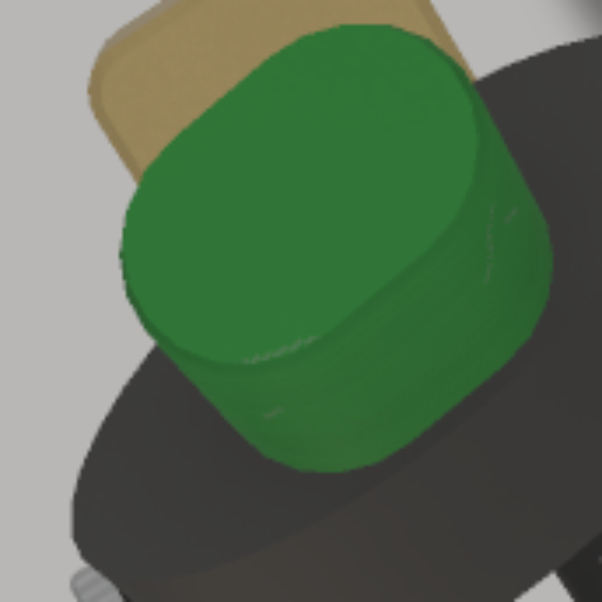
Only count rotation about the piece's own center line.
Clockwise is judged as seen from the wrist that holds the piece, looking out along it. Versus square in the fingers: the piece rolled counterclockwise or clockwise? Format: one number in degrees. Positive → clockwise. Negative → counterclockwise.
8.5

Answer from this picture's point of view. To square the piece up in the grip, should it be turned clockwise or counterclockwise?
clockwise

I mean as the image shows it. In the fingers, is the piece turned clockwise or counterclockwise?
counterclockwise

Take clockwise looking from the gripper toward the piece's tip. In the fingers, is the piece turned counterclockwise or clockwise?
clockwise
